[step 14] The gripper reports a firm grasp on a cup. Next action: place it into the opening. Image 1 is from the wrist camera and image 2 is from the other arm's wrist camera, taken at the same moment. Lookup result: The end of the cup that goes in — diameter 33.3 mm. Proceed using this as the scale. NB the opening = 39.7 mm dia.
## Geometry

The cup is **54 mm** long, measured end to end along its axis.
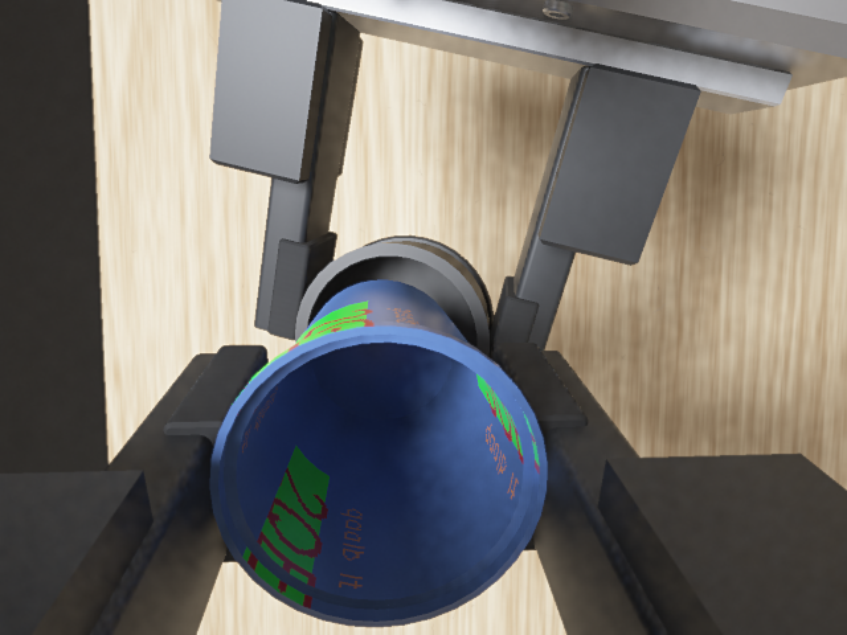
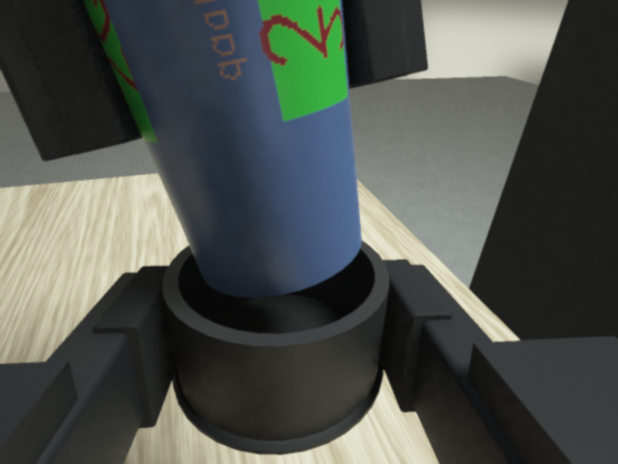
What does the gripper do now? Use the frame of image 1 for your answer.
Tilt the cup's tail end 11.0° to the left and 4.0° toward the top of the picture, pivoting on its tip. Then guide it straight in.

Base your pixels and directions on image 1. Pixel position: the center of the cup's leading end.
[382, 353]

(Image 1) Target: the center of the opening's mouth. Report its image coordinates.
[390, 342]

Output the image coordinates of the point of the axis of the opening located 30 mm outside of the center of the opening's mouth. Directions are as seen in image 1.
[359, 379]

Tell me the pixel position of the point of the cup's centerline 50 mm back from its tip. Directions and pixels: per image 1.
[382, 469]

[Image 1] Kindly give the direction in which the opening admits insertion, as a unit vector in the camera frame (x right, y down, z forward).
[0.11, -0.17, 0.98]

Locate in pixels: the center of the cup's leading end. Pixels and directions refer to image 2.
[281, 247]

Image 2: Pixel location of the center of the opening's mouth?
[278, 266]

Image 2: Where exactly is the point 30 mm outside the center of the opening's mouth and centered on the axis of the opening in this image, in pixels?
[275, 117]

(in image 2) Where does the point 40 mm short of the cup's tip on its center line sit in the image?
[227, 32]

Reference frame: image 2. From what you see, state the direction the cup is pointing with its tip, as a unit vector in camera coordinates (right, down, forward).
[0.18, 0.88, 0.44]

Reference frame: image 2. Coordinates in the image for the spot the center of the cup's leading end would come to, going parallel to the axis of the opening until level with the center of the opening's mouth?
[281, 262]

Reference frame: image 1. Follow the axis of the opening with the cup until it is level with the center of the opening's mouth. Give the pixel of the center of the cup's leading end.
[385, 349]
